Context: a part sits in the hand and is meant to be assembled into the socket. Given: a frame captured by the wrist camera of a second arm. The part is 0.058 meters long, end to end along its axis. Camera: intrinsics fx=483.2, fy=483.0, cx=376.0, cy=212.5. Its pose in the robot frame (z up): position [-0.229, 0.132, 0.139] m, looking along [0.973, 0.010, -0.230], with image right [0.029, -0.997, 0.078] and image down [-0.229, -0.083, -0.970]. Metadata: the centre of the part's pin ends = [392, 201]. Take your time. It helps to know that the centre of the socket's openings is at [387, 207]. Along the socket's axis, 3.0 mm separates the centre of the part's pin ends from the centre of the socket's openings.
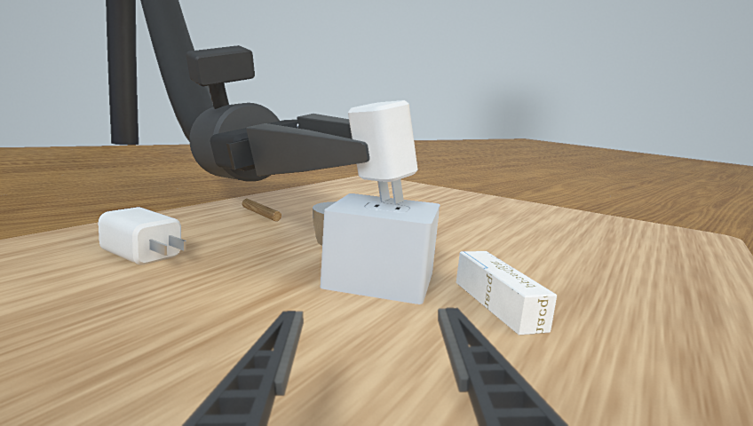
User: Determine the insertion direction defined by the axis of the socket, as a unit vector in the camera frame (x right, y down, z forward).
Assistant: [-0.08, 0.97, 0.23]
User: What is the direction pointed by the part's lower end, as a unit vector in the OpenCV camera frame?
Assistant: [0.15, 0.95, 0.28]
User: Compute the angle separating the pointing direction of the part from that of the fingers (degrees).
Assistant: 90.0°
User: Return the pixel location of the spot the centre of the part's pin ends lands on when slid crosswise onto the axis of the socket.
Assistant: [387, 202]
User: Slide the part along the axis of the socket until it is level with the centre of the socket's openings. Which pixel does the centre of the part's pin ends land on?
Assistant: [391, 206]
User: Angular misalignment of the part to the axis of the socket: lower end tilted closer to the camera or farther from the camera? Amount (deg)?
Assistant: farther, 3.6°
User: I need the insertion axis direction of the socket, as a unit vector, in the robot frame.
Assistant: [0.00, 0.00, -1.00]
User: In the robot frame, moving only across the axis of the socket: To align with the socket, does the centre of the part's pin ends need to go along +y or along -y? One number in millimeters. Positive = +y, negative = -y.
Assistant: 3
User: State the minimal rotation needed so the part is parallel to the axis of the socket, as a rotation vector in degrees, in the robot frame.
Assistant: [13, 3, 0]
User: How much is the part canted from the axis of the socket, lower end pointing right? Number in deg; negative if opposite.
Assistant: 13.1
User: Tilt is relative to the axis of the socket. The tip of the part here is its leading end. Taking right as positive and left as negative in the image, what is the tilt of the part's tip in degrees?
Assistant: 13.1°
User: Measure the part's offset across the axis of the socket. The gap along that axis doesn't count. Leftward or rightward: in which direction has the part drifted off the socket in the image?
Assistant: Rightward
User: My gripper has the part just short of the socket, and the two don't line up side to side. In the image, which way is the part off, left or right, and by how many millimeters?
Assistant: Right, 3 mm
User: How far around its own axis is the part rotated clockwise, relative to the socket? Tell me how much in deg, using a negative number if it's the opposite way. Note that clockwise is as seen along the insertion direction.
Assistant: 38.9
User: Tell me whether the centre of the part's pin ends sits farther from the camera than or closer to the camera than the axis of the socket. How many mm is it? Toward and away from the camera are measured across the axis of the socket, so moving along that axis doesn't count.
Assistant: Unclear from this view: somewhere between 5 mm closer and 7 mm farther. A closer look or another angle would help.
